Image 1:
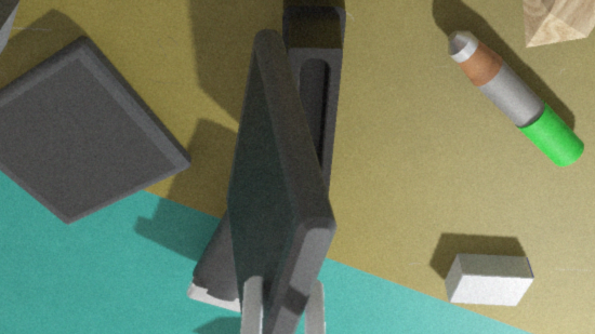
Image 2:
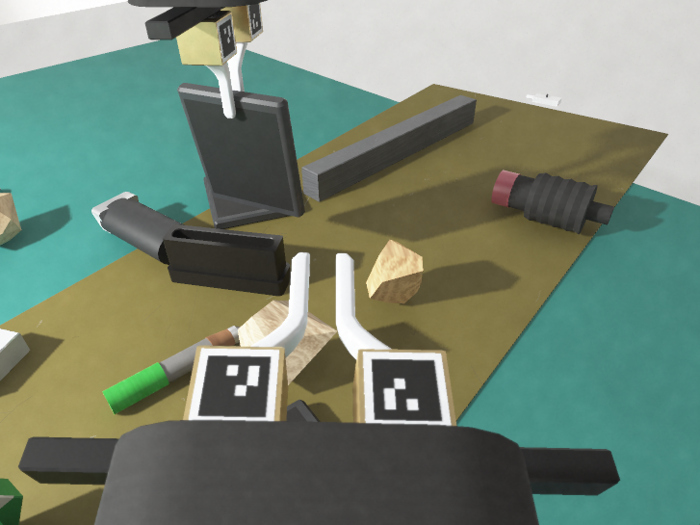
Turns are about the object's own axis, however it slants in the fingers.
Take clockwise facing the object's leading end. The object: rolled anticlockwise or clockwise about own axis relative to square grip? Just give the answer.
Anticlockwise
